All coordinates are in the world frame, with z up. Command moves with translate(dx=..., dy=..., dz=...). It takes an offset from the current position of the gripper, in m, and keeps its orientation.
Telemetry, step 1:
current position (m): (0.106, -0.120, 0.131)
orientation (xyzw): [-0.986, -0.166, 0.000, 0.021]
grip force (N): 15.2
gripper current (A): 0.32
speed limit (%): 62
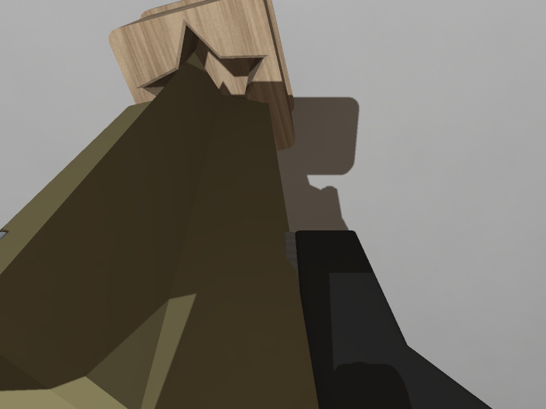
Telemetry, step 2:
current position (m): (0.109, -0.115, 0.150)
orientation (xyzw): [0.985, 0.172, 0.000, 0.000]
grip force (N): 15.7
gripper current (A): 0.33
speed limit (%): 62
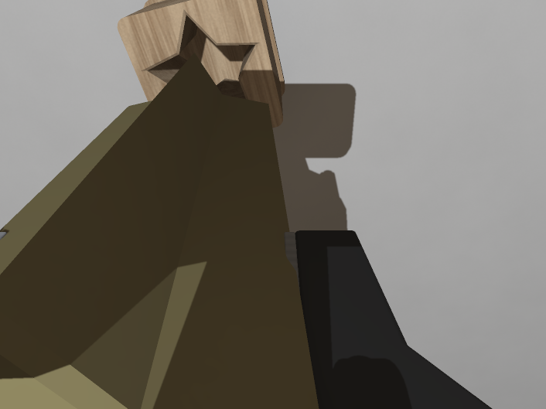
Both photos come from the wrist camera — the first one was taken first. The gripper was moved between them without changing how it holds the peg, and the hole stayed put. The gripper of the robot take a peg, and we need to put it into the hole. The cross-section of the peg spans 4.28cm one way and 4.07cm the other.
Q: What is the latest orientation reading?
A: [0.985, 0.172, 0.000, 0.000]
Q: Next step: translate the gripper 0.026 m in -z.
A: translate(dx=0.000, dy=0.000, dz=-0.026)
